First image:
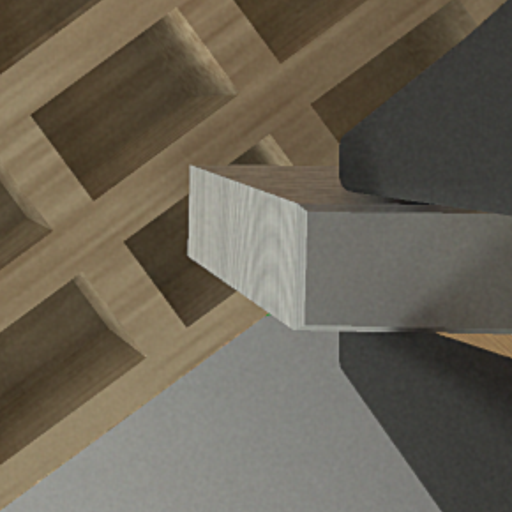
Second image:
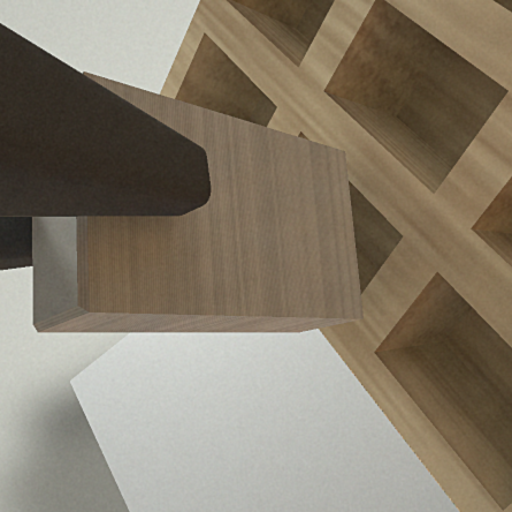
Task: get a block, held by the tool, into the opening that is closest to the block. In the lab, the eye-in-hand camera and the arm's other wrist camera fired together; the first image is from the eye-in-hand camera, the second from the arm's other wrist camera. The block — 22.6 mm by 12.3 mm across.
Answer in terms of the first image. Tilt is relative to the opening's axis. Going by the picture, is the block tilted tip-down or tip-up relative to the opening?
tip-up

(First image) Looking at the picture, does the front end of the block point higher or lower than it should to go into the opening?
higher

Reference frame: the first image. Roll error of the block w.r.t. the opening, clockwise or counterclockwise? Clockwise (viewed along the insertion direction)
clockwise

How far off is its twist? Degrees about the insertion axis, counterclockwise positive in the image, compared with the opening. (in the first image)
-36

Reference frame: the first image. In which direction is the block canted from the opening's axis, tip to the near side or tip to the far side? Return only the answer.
far side

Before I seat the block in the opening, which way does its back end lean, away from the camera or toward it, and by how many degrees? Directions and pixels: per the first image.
Toward the camera, by 4 degrees.

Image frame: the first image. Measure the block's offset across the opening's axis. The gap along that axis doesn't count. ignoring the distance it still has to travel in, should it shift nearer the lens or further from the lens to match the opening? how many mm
nearer the lens, 4 mm
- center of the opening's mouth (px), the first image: (228, 231)
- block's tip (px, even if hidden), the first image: (274, 210)
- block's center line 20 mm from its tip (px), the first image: (342, 238)
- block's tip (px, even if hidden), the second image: (325, 244)
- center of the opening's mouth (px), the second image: (322, 220)
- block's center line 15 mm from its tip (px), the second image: (236, 231)
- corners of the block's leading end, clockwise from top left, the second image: (292, 184), (345, 158), (362, 314), (305, 326)
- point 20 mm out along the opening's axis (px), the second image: (213, 209)
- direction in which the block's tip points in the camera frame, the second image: [0.72, 0.07, 0.70]
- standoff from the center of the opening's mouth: 4 mm
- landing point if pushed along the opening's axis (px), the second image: (343, 245)
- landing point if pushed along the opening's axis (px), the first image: (261, 208)

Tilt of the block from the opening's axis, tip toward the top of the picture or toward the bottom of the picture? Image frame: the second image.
down

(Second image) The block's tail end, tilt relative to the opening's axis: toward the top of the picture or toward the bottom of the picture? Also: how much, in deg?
up, 3 degrees

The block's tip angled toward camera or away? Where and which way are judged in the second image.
toward

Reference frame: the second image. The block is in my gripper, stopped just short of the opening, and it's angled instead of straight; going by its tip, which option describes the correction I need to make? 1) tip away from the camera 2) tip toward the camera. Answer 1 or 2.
1
